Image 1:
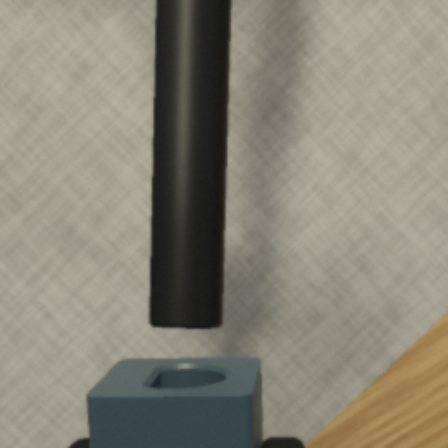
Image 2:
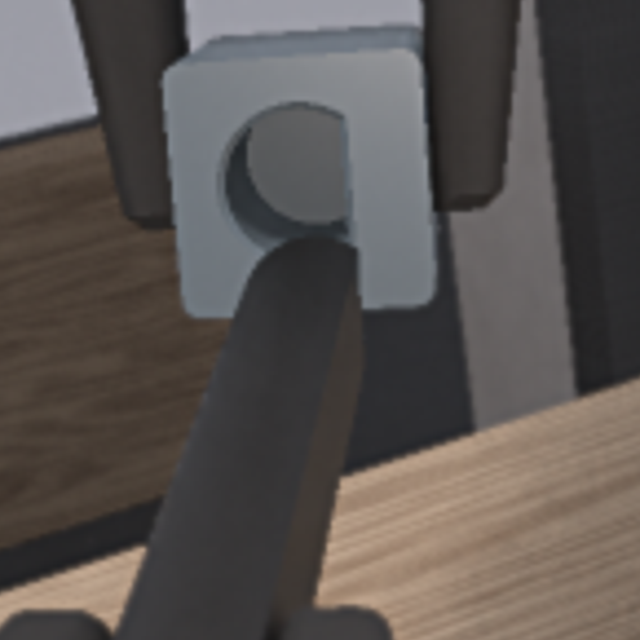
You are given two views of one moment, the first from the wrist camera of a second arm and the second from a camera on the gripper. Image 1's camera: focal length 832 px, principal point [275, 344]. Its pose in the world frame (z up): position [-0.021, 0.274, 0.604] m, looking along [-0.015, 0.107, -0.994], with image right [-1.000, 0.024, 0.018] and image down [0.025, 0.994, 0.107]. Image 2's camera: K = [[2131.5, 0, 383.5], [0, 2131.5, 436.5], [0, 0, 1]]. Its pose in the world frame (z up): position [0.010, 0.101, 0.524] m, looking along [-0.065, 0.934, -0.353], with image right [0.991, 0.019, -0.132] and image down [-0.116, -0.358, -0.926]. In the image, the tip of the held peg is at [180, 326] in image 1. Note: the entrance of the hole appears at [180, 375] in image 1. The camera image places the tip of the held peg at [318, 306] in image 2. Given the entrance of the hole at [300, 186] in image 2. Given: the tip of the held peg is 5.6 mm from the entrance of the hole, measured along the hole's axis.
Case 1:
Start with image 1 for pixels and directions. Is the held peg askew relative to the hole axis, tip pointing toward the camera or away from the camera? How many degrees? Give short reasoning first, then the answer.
If it were straight, the held peg would be seen about 79° from end-on
It's seen about 87° from end-on
Its rear end leans 87 - 79 = 8° away from the camera, so its tip points toward the camera
Final answer: toward, 8°
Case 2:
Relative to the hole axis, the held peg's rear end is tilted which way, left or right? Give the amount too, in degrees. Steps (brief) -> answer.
Tip at [180, 326]
50 mm back along its center line: [187, 13]
If it were straight, that would be at [165, 0]
The difference has a component of 22.9 px right
At about 6.49 px/mm, that's 22.9 / 6.49 = 3.5 mm
Its rear end leans asin(3.5 / 50) = 4° that way, so its tip points left
Final answer: right, 4°
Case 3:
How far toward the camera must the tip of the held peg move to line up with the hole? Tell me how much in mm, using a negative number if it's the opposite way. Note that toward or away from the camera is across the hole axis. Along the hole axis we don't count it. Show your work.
Tip at [180, 326], hole at [180, 375]
Gap along the axis ≈ 5.6 mm
Pushed straight in, it lands at [181, 360]
Its miss has a component of 15.3 px away from the camera
Scale that way ≈ 1.48 px/mm
Offset = 15.3 / 1.48 = 10.3 mm
Final answer: 10.3
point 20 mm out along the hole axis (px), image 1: [173, 244]
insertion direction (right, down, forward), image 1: [0.02, 0.98, 0.21]
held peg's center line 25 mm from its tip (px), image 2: [288, 415]
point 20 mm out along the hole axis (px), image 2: [282, 221]
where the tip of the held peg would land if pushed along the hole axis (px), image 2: [322, 294]
